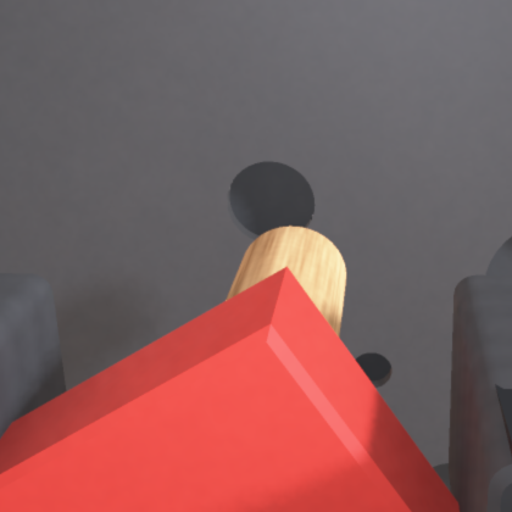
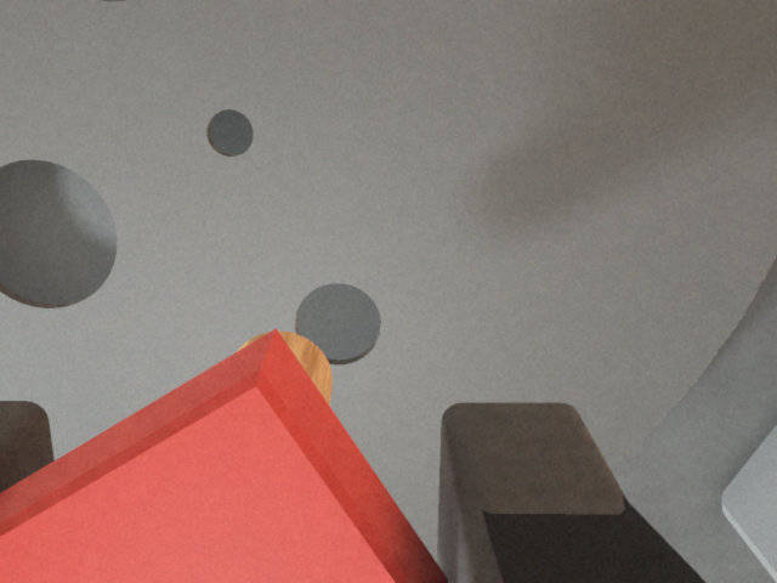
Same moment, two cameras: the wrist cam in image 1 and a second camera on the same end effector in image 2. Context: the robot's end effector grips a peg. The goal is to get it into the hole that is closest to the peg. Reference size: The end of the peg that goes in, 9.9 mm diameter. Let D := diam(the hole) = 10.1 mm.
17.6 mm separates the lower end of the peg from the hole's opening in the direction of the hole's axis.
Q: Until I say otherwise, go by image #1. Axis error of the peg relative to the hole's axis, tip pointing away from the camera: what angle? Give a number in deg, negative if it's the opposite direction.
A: -1
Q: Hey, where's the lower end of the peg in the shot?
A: (293, 274)
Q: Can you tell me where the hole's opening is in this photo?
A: (270, 203)
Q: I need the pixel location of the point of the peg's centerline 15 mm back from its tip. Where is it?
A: (270, 365)
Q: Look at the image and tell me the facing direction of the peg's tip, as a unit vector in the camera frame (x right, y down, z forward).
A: [0.01, -0.32, 0.95]
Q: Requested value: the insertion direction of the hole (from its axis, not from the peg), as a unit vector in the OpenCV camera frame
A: [0.00, -0.30, 0.95]
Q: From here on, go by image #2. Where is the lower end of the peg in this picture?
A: (280, 380)
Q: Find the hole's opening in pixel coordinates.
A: (338, 324)
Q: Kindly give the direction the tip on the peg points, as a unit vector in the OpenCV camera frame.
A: [0.00, -0.27, 0.96]
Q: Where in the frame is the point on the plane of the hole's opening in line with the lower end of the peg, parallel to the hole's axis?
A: (298, 320)
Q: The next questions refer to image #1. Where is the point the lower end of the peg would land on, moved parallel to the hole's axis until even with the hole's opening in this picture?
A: (311, 207)
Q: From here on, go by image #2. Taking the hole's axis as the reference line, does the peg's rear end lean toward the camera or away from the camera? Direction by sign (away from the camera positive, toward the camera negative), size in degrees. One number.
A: -1
